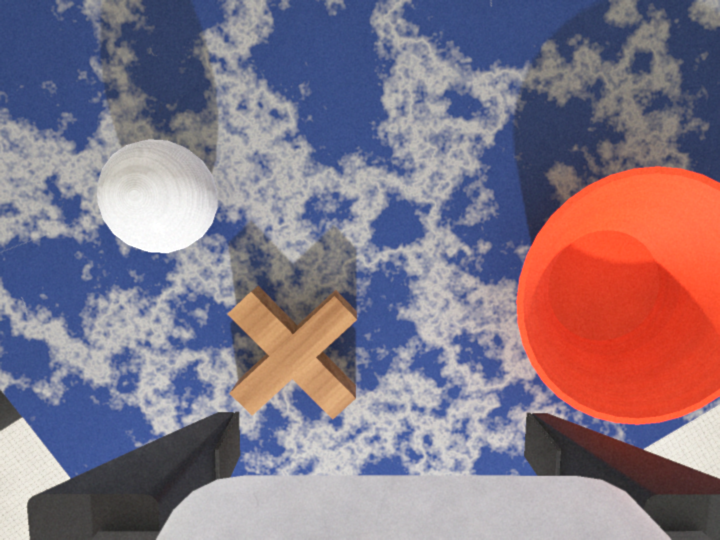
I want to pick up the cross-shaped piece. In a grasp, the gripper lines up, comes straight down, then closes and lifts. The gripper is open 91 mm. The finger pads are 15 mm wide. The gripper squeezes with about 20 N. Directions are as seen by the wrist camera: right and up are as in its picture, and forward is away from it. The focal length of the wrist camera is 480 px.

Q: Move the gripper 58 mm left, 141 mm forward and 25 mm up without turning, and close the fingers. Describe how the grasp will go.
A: A finger hits the cross-shaped piece on the way in.

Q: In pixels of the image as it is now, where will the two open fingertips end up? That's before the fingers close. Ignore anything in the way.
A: (202, 314) and (351, 315)

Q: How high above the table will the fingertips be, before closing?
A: 8 mm

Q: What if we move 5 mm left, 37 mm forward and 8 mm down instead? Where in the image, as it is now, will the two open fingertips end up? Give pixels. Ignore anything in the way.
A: (251, 422) and (480, 422)

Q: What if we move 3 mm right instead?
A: (250, 433) and (535, 434)
